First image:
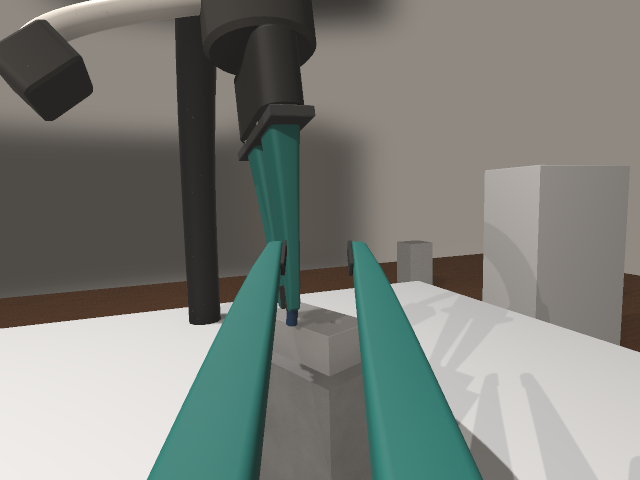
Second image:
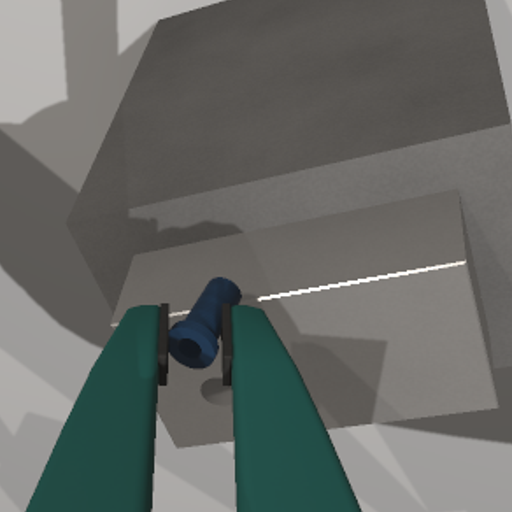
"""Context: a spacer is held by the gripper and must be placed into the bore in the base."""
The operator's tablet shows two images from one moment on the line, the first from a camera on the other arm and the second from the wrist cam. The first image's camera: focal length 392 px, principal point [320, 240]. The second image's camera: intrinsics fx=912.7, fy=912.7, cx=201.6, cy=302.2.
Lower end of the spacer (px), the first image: [291, 323]
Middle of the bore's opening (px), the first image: [336, 321]
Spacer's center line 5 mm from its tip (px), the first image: [292, 316]
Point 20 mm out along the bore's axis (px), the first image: [335, 290]
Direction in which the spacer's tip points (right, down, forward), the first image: [-0.07, 0.94, 0.32]
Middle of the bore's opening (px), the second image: [220, 391]
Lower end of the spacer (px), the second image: [224, 292]
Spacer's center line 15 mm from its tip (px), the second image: [192, 343]
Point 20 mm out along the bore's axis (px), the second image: [205, 466]
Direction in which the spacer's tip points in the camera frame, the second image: [0.38, -0.60, 0.70]
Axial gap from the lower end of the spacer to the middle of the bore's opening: 0.0030 m
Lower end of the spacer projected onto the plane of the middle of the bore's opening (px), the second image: [226, 282]
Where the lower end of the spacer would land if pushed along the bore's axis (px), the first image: [291, 328]
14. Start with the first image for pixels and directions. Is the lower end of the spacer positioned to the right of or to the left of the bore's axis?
Left
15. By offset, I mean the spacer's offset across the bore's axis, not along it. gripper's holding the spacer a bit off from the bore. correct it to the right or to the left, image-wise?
to the right
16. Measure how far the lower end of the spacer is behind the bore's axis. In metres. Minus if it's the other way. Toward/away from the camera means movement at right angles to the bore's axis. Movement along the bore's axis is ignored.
-0.0099
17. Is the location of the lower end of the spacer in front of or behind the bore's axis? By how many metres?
In front, 0.0099 m
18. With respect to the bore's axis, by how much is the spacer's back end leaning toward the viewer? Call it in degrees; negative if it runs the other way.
13
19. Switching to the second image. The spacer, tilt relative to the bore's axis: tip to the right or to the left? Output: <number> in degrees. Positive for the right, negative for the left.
14
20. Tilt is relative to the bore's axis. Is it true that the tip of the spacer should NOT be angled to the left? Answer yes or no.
no
